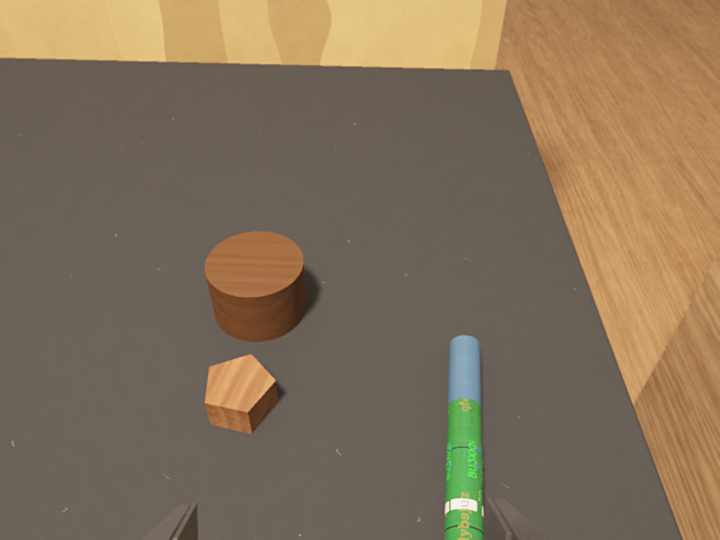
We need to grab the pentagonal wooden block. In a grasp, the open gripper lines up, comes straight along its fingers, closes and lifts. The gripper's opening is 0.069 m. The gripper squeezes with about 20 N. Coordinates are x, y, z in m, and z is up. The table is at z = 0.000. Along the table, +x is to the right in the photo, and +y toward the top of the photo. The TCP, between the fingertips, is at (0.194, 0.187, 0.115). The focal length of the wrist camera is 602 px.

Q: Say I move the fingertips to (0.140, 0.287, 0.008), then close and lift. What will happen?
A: It's held firmly, and lifts cleanly.
